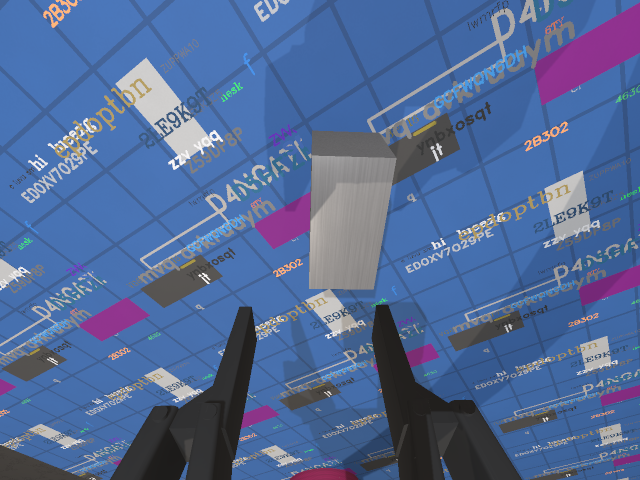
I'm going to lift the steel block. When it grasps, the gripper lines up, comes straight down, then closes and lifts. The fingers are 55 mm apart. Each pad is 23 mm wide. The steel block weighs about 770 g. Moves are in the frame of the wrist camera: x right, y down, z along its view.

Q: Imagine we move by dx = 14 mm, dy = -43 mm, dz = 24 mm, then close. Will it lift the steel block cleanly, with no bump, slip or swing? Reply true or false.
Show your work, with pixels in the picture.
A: Open fingertips: (289, 232) and (391, 231)
Their height above the table: 21 mm
Way in: clear.
The fingers overlap it by 18 mm from their tips.
Width at the pads: 35 mm
Once gripped, the pads press on it head-on.
Weight: about 770 g
Center of mass: (343, 211), 12 mm horizontally from the middle of where it's gripped
The pads can hold that.
Answer: true

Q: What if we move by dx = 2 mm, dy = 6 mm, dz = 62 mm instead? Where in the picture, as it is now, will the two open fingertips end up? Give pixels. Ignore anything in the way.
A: (277, 308) and (361, 307)
